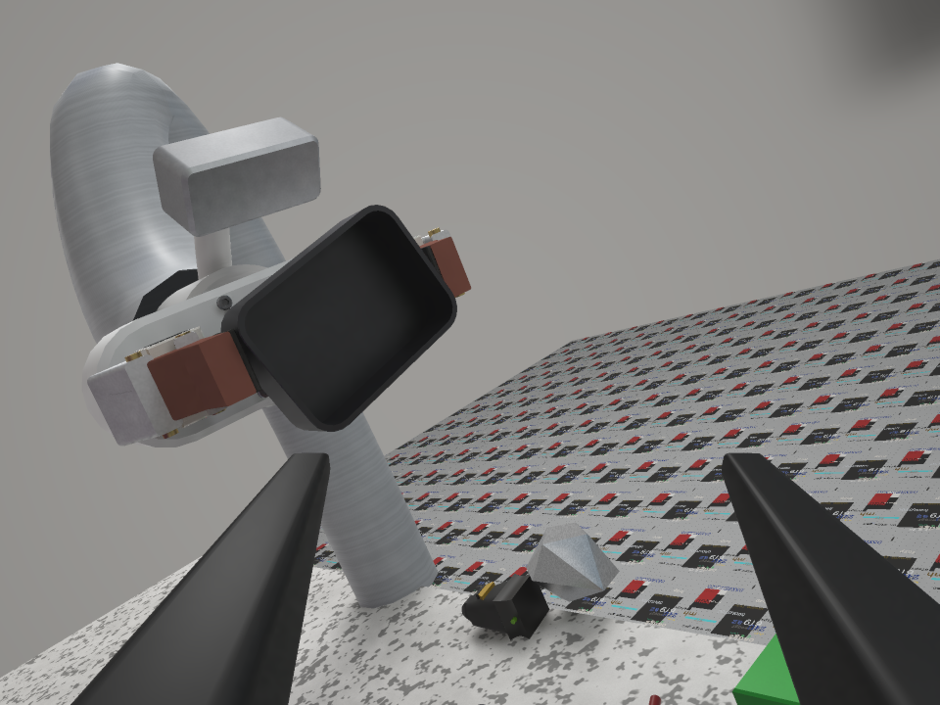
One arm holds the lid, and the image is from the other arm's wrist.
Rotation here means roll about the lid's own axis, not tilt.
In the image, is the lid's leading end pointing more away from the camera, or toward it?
Toward

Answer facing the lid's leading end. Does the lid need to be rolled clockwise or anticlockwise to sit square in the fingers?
Clockwise
